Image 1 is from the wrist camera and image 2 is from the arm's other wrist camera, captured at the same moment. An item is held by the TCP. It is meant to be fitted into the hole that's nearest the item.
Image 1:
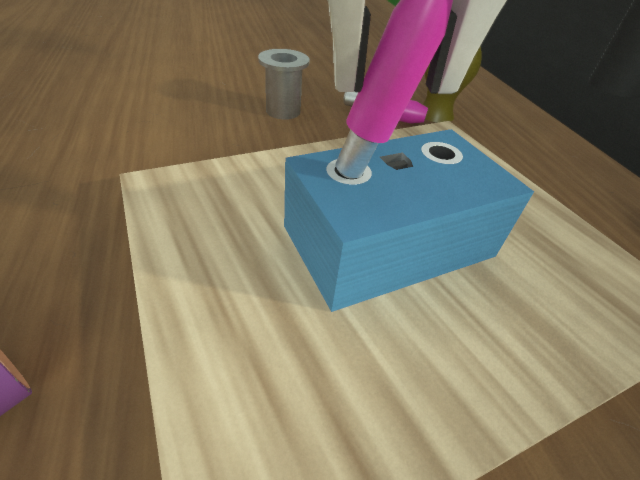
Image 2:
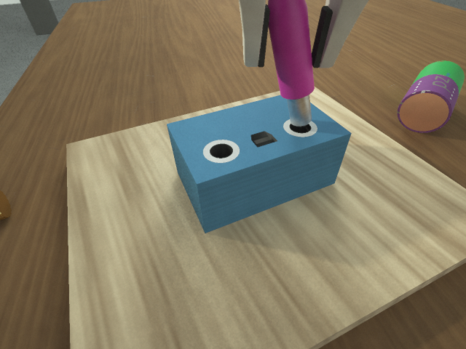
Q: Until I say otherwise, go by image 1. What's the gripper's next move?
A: Swing the item's back end 15 deg left, pivoting on its tip. Move the item 2 mm farther from the camera. Then push it straight in.
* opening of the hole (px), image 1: (349, 170)
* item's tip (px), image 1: (347, 171)
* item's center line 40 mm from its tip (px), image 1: (419, 21)
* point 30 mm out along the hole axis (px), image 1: (366, 61)
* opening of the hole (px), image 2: (300, 127)
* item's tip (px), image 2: (301, 122)
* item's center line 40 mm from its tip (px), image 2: (286, 11)
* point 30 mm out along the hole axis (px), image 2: (314, 47)
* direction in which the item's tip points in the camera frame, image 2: [0.27, 0.70, 0.66]
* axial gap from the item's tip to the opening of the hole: 1 mm
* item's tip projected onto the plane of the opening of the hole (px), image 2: (301, 124)
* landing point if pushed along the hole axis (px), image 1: (347, 174)
